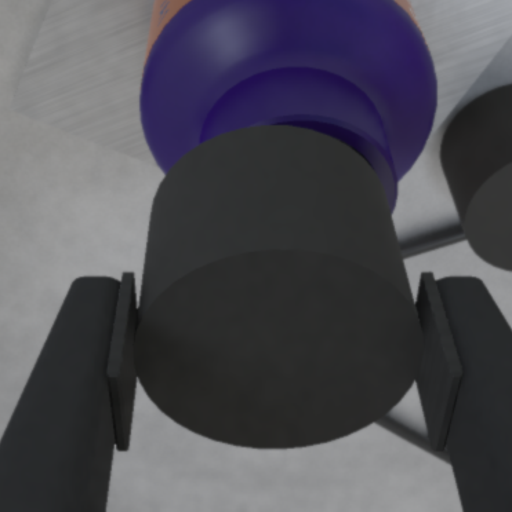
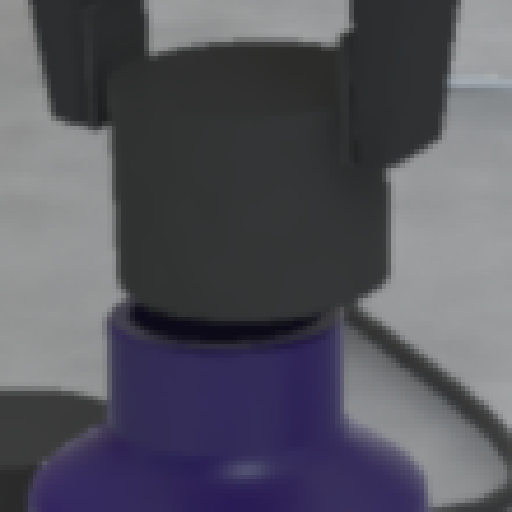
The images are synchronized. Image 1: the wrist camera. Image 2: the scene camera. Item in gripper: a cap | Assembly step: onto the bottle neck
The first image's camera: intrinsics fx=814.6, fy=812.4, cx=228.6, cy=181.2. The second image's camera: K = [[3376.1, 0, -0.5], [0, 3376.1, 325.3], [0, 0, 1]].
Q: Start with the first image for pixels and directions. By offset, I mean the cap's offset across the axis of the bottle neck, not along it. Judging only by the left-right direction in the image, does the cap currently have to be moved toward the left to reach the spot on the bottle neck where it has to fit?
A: No

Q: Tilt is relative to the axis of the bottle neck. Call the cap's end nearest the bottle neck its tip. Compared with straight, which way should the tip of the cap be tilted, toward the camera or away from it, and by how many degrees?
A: Toward the camera, 2°

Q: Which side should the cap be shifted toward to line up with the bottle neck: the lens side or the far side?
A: the far side

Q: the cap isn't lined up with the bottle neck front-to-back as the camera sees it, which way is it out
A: forward, toward the camera
